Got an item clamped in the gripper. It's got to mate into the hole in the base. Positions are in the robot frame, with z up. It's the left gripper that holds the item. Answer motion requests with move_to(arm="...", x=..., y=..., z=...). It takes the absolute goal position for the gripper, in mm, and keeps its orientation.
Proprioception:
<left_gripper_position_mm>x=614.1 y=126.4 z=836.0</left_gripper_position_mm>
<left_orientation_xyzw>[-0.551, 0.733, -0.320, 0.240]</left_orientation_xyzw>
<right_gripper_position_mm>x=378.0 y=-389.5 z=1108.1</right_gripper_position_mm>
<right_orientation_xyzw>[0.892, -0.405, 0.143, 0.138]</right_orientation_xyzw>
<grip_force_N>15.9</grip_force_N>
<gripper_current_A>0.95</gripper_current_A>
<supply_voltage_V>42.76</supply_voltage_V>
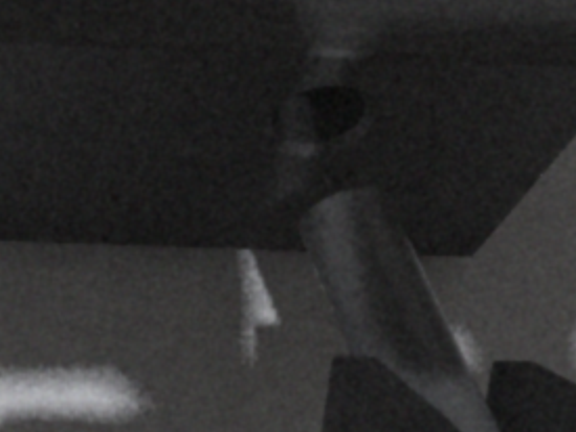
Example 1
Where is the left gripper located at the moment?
x=614.1 y=126.4 z=836.0
